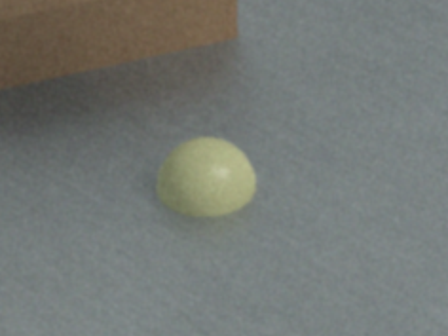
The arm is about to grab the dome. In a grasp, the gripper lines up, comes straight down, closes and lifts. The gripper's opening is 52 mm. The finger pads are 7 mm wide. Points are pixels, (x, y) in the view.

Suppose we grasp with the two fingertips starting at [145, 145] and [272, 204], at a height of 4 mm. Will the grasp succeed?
Yes.
